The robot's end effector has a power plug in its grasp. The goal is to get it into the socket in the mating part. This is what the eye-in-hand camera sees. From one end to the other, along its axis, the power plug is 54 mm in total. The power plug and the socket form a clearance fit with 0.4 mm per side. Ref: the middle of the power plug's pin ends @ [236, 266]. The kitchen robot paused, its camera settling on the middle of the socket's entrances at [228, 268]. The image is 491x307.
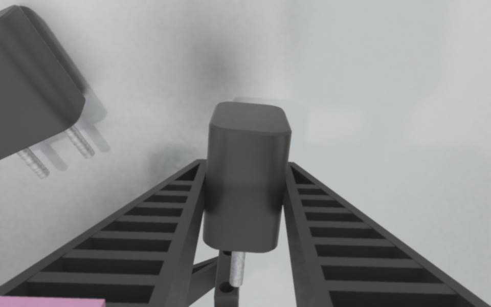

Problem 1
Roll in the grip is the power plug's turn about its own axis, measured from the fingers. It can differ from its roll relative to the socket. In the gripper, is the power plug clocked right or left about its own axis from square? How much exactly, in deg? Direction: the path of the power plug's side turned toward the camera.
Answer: 0 degrees
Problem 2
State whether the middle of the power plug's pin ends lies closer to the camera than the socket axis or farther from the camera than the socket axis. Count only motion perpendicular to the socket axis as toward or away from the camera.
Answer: Closer
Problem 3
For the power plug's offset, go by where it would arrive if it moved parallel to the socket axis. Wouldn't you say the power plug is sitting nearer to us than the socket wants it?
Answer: Yes
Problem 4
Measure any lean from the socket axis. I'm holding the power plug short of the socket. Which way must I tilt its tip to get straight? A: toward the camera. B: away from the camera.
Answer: B
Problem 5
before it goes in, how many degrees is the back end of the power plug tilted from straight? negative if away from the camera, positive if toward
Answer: -5°
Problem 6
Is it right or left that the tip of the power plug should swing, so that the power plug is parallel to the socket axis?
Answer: Right
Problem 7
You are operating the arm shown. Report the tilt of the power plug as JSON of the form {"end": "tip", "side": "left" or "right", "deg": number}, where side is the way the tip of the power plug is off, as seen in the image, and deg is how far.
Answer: {"end": "tip", "side": "left", "deg": 4}
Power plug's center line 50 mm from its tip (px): [249, 128]
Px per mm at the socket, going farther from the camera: 1.9
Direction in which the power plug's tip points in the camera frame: [-0.08, 0.94, 0.32]
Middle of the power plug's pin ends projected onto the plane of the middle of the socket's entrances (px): [236, 271]
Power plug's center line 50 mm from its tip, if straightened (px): [239, 132]
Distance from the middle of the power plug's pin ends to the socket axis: 3 mm
